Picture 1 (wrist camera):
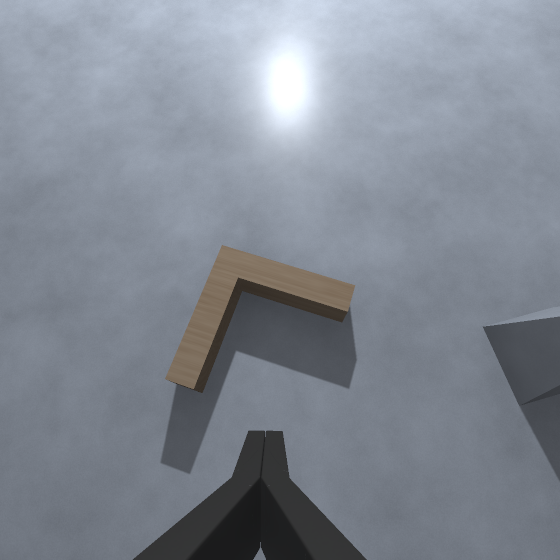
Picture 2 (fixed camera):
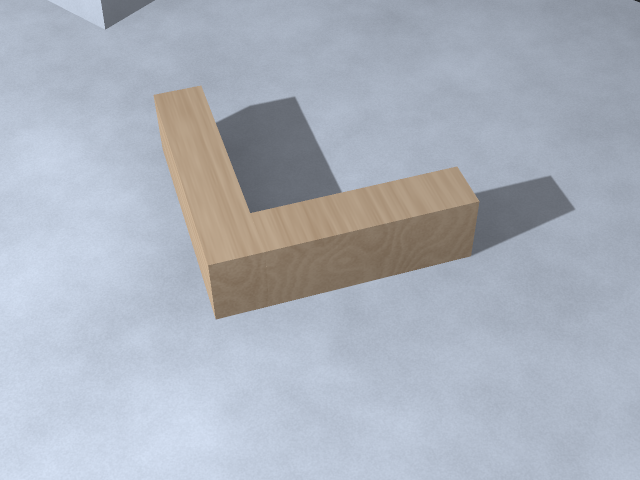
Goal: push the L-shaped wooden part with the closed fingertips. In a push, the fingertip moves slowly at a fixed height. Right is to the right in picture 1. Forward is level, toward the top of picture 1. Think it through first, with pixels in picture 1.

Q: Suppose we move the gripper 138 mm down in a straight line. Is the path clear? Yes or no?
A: Path of the gripper's tip: [265, 460] to [275, 445]
Height above the table: 152 mm to 14 mm
Nothing is in the way.
Answer: Yes
